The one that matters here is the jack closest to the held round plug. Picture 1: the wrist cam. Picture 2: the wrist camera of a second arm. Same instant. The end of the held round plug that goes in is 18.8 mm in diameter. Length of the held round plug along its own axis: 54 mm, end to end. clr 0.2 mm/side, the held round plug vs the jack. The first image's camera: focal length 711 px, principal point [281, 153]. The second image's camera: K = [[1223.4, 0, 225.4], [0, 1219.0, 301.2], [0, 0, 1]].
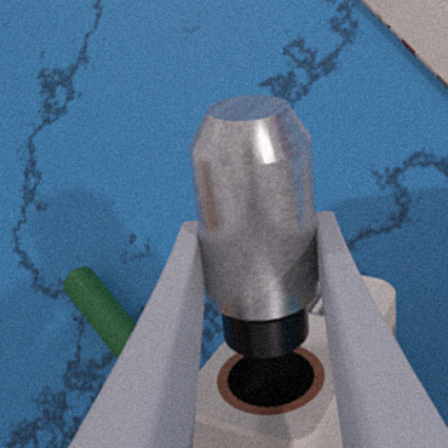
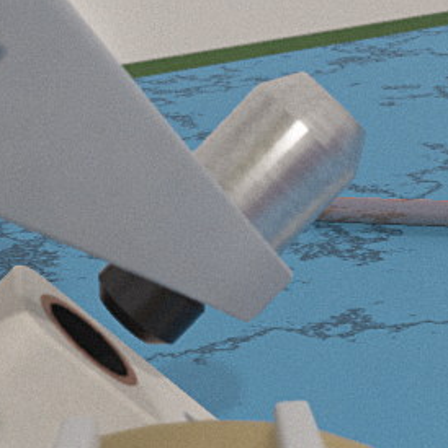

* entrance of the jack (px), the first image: [270, 376]
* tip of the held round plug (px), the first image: [267, 341]
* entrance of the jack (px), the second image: [89, 339]

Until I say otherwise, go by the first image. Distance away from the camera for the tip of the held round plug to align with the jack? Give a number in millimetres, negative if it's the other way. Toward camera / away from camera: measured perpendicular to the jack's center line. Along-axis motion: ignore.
-3.4

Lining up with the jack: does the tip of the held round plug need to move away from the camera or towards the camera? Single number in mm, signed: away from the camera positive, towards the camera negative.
-3.4
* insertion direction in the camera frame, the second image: [-0.69, 0.71, 0.13]
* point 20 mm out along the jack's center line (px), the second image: [165, 260]
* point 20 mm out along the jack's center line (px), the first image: [264, 299]
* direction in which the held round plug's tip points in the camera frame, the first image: [0.06, 0.92, 0.38]
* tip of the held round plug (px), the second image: [125, 319]
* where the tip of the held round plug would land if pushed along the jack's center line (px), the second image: [100, 345]
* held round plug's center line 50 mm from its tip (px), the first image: [249, 127]
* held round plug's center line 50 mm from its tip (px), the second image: [318, 119]
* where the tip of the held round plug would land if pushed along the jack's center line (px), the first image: [269, 366]
